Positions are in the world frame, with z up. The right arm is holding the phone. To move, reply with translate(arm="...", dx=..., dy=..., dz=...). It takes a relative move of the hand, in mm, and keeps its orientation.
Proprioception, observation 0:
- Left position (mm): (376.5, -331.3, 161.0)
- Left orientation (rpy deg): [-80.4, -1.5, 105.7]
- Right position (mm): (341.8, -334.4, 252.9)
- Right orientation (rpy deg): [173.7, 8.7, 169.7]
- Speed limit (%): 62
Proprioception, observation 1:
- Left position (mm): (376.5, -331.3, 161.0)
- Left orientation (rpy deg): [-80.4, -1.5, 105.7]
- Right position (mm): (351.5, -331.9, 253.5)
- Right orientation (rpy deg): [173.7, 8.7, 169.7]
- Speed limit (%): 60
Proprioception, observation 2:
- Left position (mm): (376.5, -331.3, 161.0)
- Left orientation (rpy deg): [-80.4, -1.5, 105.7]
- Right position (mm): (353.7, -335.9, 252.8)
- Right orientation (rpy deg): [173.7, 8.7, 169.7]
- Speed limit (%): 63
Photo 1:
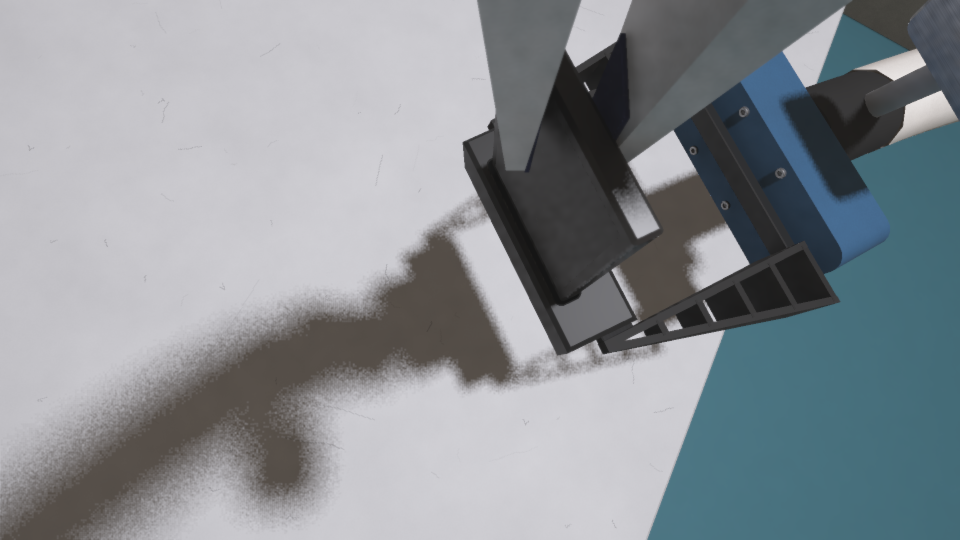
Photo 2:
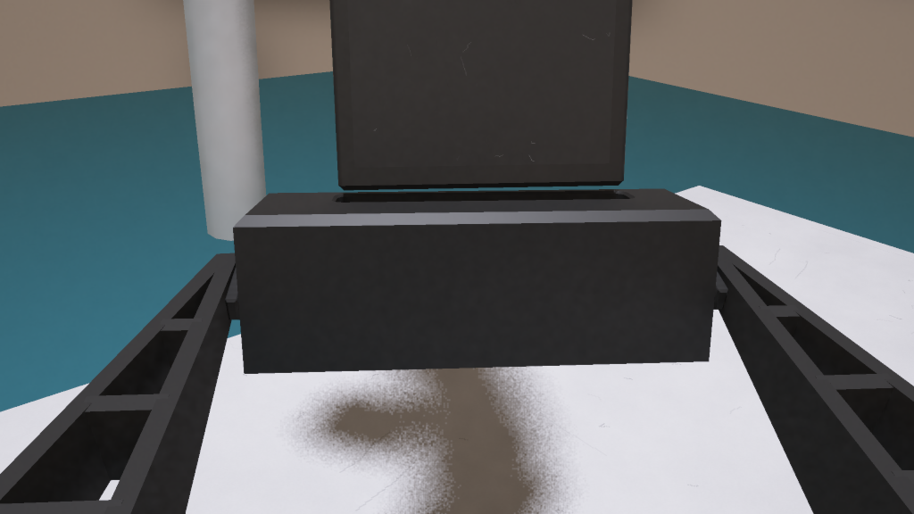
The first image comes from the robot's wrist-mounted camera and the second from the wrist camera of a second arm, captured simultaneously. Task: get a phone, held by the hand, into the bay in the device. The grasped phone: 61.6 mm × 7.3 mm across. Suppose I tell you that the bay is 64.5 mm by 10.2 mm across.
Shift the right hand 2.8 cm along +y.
translate(arm="right", dx=0.0, dy=28.0, dz=0.0)
